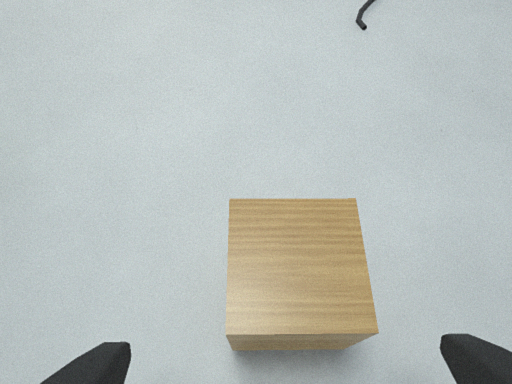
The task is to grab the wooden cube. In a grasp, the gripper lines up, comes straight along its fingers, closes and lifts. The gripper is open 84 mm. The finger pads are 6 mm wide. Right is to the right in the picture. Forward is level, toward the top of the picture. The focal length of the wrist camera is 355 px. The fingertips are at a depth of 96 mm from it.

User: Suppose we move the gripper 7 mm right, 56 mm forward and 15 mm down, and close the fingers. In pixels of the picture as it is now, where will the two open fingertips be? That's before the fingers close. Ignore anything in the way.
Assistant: (185, 195) and (403, 191)

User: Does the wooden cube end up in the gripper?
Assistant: Yes
